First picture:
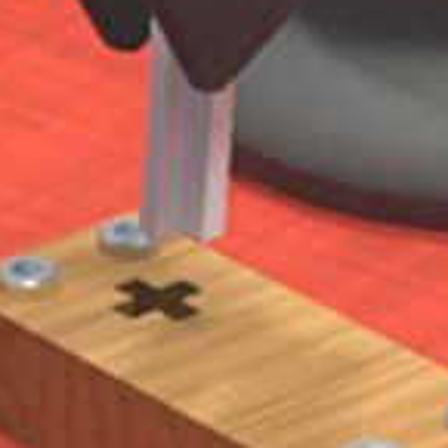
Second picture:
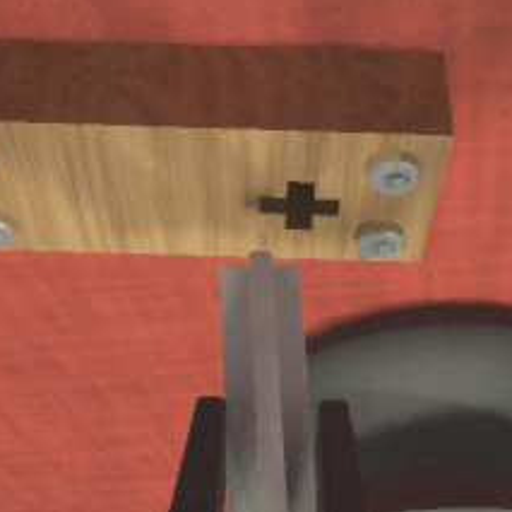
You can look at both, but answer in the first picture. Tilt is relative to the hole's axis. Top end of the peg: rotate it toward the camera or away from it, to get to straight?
Toward
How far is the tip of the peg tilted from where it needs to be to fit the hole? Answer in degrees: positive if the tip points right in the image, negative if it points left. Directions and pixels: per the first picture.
-2°
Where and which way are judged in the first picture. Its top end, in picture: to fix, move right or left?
left
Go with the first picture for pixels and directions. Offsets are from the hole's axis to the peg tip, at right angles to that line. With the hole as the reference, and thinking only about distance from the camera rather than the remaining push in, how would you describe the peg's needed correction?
Further from the camera
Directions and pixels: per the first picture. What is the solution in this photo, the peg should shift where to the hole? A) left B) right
A
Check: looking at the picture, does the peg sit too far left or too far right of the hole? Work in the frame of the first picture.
Too far right
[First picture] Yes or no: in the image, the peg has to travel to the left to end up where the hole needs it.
Yes
